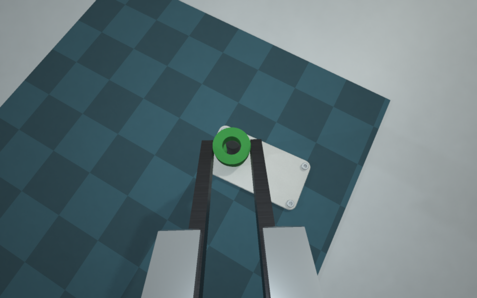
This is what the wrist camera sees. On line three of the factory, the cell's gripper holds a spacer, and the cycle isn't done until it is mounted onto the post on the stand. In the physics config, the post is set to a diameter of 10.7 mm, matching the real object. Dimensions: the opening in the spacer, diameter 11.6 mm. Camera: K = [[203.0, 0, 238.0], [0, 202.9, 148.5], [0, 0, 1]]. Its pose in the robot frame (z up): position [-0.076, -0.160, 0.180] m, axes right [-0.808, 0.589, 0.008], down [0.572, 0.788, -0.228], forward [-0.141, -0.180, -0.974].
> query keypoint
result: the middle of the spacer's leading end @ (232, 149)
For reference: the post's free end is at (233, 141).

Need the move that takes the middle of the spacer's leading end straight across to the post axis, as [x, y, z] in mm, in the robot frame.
[-4.4, -4.9, 0.0]
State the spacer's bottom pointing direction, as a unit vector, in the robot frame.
[0.01, 0.00, -1.00]
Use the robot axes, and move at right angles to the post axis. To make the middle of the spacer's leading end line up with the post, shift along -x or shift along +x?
-x
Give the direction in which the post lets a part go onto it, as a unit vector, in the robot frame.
[0.00, 0.00, -1.00]
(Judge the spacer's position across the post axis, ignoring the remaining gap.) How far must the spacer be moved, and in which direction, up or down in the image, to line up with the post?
7 mm up
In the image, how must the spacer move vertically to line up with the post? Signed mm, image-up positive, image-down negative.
+7 mm
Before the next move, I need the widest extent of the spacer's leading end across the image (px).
36 px
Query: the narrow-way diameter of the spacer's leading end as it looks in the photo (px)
34 px
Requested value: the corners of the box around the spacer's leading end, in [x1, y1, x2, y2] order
[214, 132, 249, 166]
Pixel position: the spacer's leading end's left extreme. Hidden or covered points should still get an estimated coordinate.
(214, 148)
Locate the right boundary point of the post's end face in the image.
(240, 141)
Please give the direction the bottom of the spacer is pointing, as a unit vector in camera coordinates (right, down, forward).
[-0.01, 0.24, 0.97]
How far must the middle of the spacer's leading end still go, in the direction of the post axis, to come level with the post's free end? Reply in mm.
Unclear from this far: roughly 0 to 13 mm. A closer look would help.
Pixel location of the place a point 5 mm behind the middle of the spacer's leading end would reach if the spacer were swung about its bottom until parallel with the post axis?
(231, 147)
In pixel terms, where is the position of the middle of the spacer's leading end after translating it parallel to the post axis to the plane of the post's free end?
(232, 150)
